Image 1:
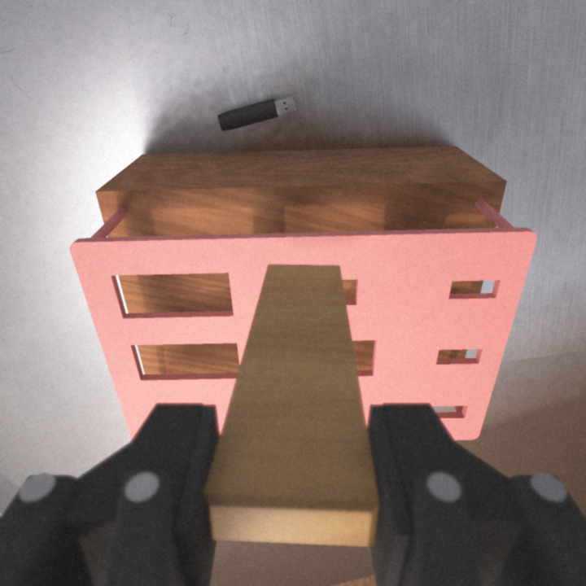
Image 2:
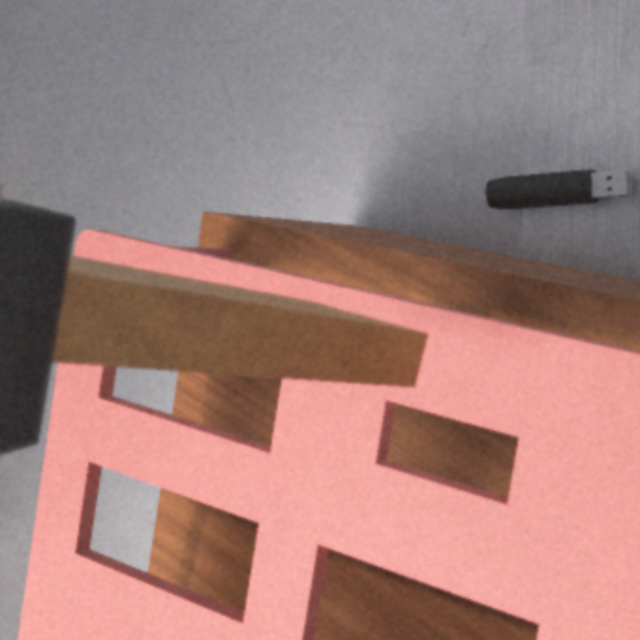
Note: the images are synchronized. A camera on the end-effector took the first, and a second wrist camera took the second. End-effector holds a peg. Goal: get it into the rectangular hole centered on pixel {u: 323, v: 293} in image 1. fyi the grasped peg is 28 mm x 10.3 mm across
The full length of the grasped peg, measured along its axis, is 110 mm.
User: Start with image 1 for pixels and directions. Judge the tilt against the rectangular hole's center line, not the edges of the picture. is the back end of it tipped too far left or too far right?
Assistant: left

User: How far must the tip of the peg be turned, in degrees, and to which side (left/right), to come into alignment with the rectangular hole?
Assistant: 2 degrees, left

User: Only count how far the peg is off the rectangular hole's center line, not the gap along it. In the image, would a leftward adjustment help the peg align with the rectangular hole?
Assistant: No

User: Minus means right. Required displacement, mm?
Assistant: -7.8 mm

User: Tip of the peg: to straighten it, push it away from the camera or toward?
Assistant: Toward

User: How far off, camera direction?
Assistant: 23.1 mm too close to the camera.

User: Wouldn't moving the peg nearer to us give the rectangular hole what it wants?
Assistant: No
